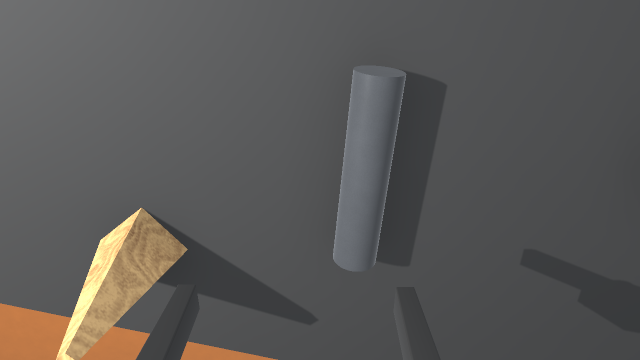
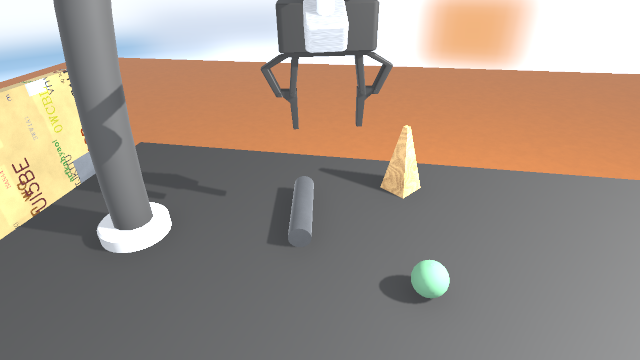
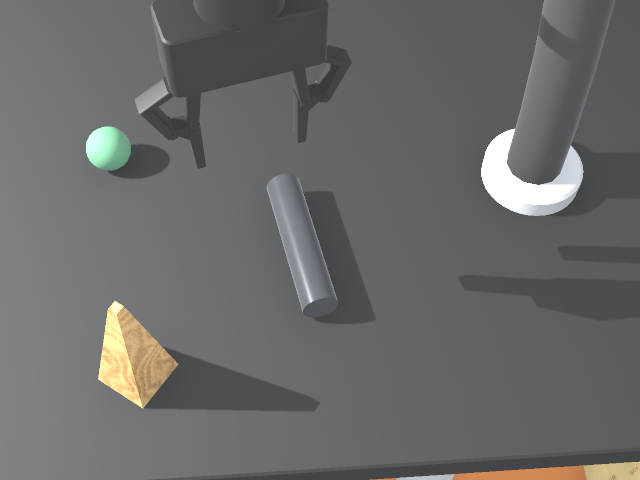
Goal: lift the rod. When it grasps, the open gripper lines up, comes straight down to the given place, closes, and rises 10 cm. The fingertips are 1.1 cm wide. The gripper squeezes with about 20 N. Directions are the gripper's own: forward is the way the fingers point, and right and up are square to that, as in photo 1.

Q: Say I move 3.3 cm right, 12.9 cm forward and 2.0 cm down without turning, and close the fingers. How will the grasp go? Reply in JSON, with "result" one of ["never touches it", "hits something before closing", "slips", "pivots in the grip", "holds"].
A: {"result": "holds"}

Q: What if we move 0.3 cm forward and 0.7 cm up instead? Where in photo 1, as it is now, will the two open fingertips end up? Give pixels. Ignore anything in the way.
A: (198, 274) and (394, 276)

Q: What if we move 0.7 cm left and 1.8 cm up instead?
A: (170, 256) and (377, 258)
